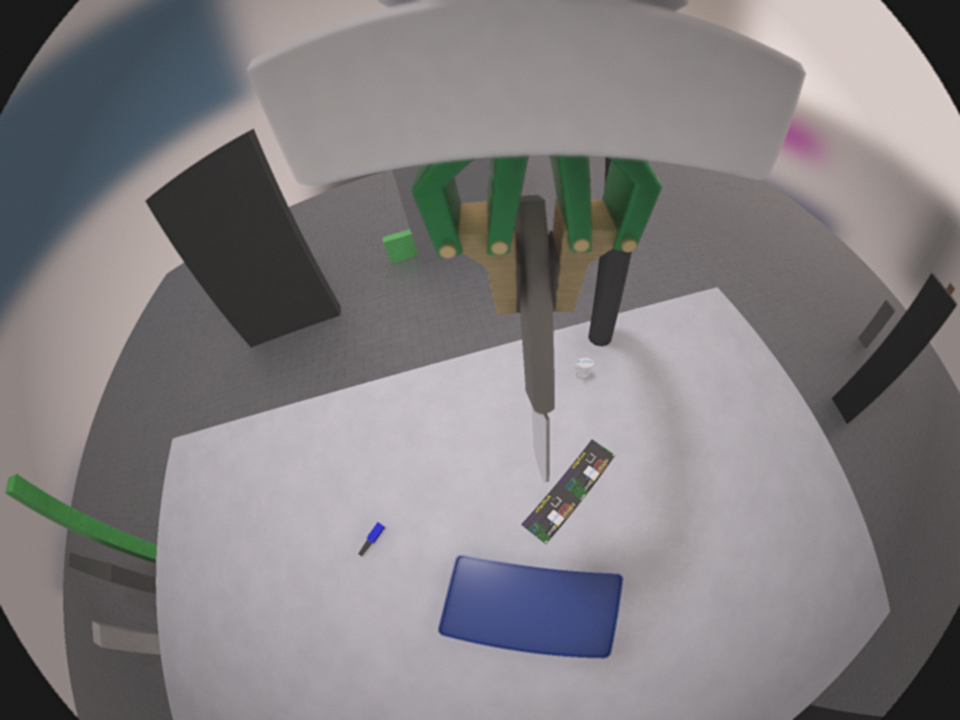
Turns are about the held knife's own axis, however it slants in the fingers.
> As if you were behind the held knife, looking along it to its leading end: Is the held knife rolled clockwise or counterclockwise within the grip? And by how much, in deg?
counterclockwise, 9°
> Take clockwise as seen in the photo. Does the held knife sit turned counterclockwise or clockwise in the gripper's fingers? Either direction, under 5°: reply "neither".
counterclockwise
